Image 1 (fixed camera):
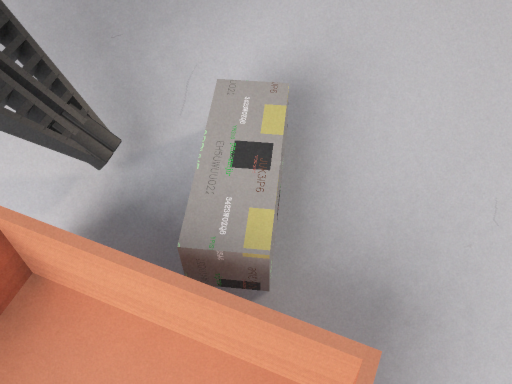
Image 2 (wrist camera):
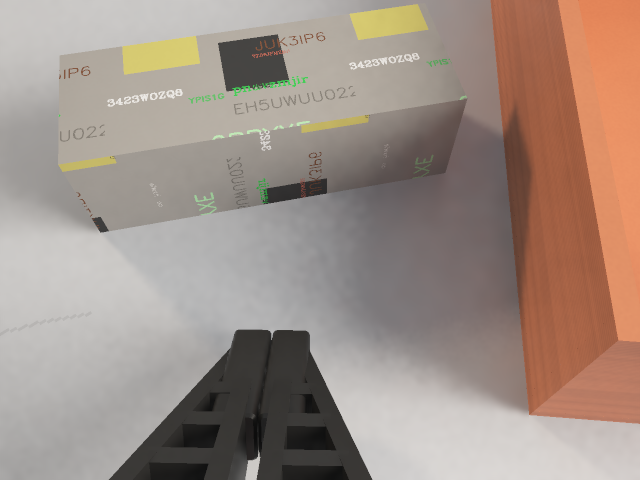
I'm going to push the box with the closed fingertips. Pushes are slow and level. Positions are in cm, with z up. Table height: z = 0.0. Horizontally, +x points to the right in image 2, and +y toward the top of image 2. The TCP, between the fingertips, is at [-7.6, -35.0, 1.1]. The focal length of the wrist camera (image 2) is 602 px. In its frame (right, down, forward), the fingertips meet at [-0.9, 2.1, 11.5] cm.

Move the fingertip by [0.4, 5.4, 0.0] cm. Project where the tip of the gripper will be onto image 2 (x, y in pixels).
[299, 129]

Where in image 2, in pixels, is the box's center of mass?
[263, 117]

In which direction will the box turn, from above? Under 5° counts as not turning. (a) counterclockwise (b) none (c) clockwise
a

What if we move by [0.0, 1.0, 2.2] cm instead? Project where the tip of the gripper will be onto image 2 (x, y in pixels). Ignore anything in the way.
[265, 247]
